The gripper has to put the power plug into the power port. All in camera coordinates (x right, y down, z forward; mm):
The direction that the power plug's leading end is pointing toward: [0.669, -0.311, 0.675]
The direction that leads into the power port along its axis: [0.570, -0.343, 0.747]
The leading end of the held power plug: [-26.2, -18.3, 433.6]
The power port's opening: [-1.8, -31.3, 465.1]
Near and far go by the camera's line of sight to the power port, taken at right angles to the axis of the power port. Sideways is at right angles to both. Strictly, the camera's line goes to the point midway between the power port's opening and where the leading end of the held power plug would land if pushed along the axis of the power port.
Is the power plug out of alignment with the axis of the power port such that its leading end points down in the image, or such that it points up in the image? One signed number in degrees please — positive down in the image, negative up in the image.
+4
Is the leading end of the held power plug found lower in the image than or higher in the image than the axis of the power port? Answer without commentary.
Higher
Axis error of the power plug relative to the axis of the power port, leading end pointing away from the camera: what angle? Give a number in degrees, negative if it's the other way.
-6
